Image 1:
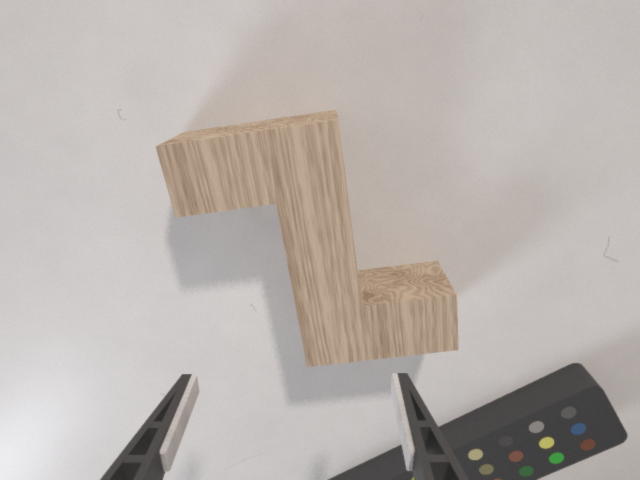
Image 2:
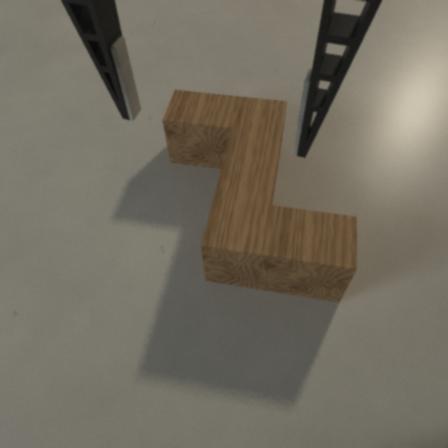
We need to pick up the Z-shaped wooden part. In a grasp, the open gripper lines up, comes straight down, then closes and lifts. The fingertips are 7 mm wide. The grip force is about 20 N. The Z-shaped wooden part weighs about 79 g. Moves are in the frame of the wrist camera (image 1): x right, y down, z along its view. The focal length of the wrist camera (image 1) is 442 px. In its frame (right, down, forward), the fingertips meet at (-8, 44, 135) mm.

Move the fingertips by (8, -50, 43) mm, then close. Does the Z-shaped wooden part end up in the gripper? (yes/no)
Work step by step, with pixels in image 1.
Open fingertips: (247, 225) and (394, 223)
Their height above the table: 11 mm
Way in: clear.
The fingers overlap it by 20 mm from their tips.
Width at the pads: 25 mm
Once gripped, the pads press on it about 5° from head-on.
Weight: about 79 g
Center of mass: (321, 241), 6 mm horizontally from the middle of where it's gripped
The pads can hold that.
Answer: yes
